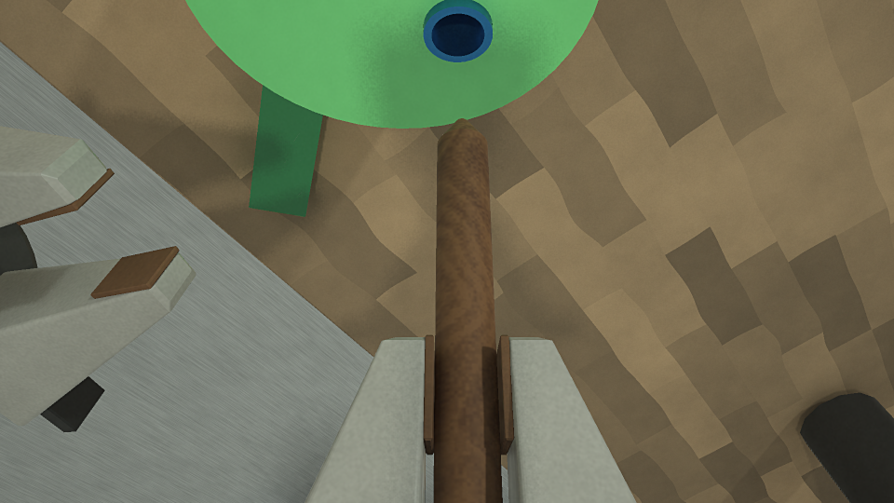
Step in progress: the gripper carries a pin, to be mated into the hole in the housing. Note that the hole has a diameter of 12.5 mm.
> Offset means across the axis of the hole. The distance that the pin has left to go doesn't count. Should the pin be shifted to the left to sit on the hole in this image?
Yes
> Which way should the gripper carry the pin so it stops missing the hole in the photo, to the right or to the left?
It should carry it to the left.
